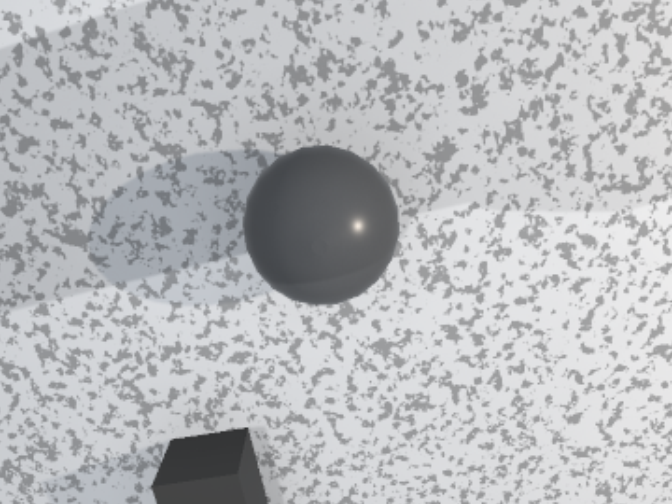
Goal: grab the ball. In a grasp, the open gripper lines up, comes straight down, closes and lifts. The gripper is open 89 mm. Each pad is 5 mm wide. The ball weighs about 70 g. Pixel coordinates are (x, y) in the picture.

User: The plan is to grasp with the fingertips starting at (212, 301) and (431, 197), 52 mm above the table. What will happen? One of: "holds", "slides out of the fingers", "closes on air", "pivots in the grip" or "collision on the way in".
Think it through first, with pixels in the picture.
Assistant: Way in: clear.
The fingers overlap it by 8 mm from their tips.
They meet a corner or a slope.
That's too steep for friction to hold.
Answer: slides out of the fingers
